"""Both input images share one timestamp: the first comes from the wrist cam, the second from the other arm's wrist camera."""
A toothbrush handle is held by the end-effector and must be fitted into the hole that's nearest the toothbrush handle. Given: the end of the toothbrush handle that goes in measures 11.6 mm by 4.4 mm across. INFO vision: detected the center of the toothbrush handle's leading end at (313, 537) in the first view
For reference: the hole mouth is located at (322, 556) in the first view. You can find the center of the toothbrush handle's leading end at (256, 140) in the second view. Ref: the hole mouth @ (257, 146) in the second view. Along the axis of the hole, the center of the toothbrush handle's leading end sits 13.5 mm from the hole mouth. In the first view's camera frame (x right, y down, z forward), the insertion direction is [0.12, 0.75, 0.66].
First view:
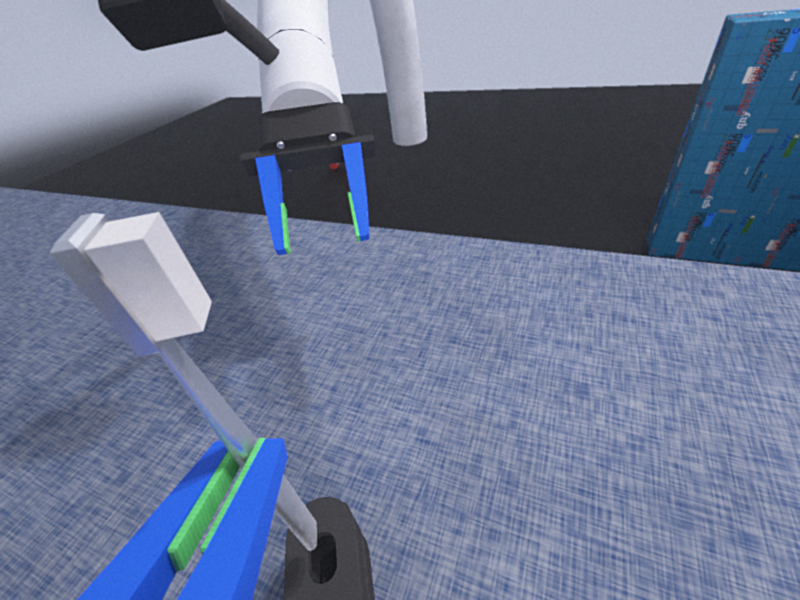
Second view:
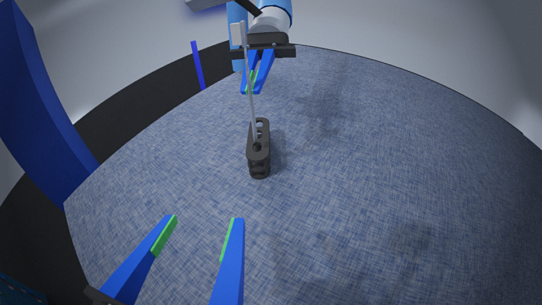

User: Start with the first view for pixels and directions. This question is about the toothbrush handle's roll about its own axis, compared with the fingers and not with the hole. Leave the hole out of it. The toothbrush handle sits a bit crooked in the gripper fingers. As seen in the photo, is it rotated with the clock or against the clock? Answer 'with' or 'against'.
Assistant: against
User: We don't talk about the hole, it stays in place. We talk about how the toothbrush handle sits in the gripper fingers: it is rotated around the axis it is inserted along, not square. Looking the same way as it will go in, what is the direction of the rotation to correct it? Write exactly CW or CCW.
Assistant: CW
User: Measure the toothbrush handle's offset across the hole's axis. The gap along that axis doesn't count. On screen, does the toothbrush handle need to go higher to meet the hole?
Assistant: No
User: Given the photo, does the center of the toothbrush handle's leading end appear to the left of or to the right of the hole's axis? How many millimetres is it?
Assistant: left, 0.7 mm
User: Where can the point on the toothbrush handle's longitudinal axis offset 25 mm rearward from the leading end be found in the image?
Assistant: (295, 514)
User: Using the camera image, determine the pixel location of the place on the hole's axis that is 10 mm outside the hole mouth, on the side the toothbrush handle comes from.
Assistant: (316, 549)
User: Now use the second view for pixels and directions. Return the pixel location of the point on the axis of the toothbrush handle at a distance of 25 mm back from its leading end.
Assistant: (254, 125)
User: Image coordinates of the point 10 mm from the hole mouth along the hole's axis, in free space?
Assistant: (256, 141)
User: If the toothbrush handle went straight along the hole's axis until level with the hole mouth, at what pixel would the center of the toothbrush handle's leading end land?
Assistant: (257, 148)
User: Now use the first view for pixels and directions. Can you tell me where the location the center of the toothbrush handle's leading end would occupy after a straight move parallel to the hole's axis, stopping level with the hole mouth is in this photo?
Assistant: (322, 548)
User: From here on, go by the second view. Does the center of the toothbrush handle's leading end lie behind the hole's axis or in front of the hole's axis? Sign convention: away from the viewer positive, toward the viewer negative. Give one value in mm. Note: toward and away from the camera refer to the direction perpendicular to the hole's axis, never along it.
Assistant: -3.2
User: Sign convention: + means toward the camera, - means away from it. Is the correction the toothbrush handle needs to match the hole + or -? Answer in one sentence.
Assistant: The correction is -.
